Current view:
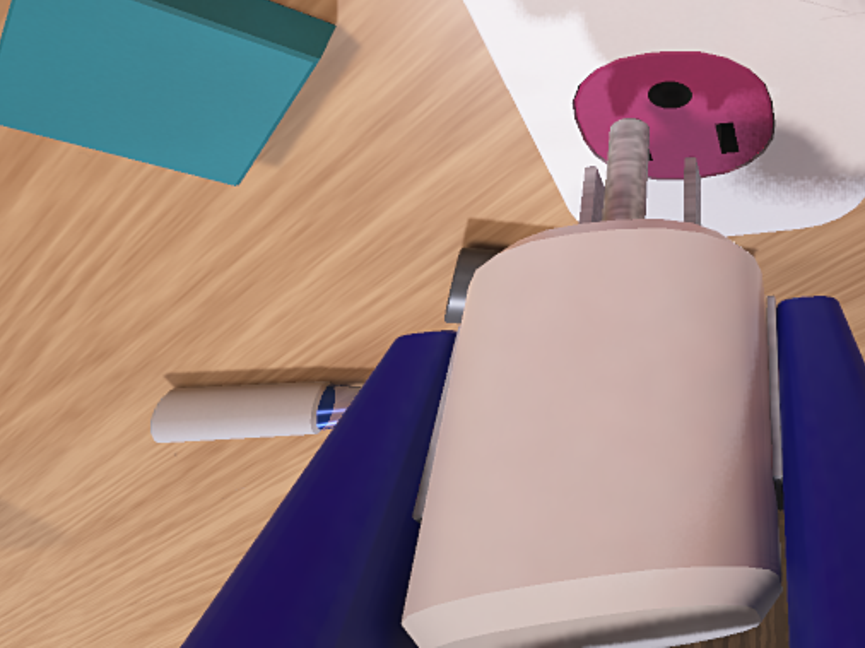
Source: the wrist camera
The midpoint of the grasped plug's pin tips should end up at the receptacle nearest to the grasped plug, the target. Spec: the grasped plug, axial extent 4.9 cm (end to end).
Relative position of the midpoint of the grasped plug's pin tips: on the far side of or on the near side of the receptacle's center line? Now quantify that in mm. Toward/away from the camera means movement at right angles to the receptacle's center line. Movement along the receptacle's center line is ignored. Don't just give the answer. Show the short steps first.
Leading end at [638, 151], receptacle at [677, 121]
Gap along the axis ≈ 7.9 mm
Pushed straight in, it lands at [643, 103]
Its miss has a component of 16.9 px to the near side
Scale that way ≈ 4.47 px/mm
Offset = 16.9 / 4.47 = 3.8 mm
So: near side, 3.8 mm
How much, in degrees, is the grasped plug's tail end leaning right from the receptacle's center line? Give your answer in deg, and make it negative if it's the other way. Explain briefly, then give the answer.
Leading end at [638, 151]
30 mm back along its center line: [623, 403]
If it were straight, that would be at [614, 399]
The difference has a component of 9.4 px right
At about 10.12 px/mm, that's 9.4 / 10.12 = 0.9 mm
Its tail end leans asin(0.9 / 30) = 2° that way, so its leading end points left
So: 2
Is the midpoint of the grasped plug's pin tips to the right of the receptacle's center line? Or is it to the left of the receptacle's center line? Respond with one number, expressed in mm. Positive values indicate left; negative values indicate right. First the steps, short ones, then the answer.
Leading end at [638, 151], receptacle at [677, 121]
Gap along the axis ≈ 7.9 mm
Pushed straight in, it lands at [643, 103]
Its miss has a component of 35.5 px left
Scale that way ≈ 7.43 px/mm
Offset = 35.5 / 7.43 = 4.8 mm
So: 4.8
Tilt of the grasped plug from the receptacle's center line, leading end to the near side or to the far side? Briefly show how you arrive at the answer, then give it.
Leading end at [638, 151]
30 mm back along its center line: [623, 403]
If it were straight, that would be at [614, 399]
The difference has a component of 5.2 px to the far side
At about 3.63 px/mm, that's 5.2 / 3.63 = 1.4 mm
Its tail end leans asin(1.4 / 30) = 3° that way, so its leading end points to the near side
So: near side
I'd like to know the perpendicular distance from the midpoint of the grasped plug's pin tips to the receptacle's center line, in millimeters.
6.1 mm
